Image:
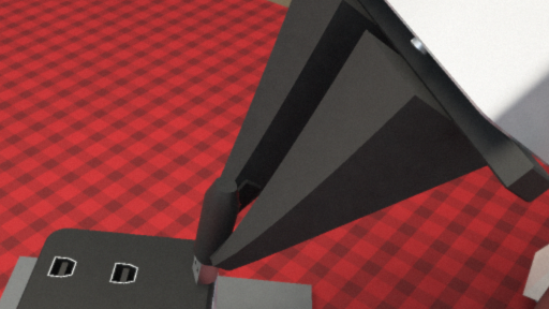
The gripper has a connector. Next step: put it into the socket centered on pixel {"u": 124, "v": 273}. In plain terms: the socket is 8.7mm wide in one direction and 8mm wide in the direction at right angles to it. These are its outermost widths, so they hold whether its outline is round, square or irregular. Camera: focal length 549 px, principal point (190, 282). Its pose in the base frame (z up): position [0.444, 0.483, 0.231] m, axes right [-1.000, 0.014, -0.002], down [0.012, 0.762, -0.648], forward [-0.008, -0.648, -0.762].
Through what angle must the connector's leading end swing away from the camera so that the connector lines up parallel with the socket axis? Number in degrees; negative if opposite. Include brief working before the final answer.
Leading end at (204, 276)
30 mm back along its center line: (218, 216)
If it were straight, that would be at (205, 214)
The difference has a component of 2.1 px closer to the camera
At about 2.16 px/mm, that's 2.1 / 2.16 = 1.0 mm
Its rear end leans asin(1.0 / 30) = 2° that way, so its leading end points farther from the camera
=> -2

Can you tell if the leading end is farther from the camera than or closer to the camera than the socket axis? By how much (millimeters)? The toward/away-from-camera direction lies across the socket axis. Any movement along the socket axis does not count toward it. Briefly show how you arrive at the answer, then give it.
Leading end at (204, 276), socket at (124, 273)
Gap along the axis ≈ 0.7 mm
Pushed straight in, it lands at (204, 277)
Its miss has a component of 8.5 px closer to the camera
Scale that way ≈ 2.08 px/mm
Offset = 8.5 / 2.08 = 4.1 mm
=> 4.1 mm closer

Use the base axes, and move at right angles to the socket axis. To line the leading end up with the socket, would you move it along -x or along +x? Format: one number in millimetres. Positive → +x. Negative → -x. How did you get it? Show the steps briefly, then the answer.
Move right ≈ -28.7 mm, along [-1.00, -0.06, 0.00]
Move farther from the camera ≈ 4.1 mm, along [0.06, -1.00, 0.00]
x: -28.7 × -1.0 + 4.1 × 0.06 = 28.9 mm
=> 28.9

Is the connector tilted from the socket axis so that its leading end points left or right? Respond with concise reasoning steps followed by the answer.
Leading end at (204, 276)
30 mm back along its center line: (218, 216)
If it were straight, that would be at (205, 214)
The difference has a component of 12.5 px right
At about 3.13 px/mm, that's 12.5 / 3.13 = 4.0 mm
Its rear end leans asin(4.0 / 30) = 8° that way, so its leading end points left
=> Left

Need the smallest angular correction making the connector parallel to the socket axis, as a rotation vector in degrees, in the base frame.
[1, 8, 0]

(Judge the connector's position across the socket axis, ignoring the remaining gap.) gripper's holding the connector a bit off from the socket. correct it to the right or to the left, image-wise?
to the left

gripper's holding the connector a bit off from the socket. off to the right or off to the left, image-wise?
to the right

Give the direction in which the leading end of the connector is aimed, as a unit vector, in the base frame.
[0.13, -0.02, -0.99]

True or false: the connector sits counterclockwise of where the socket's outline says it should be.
True.

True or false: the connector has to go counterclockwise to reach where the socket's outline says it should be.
False.
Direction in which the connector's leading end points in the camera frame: [-0.13, 0.63, 0.77]
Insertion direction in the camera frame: [0.00, 0.65, 0.76]
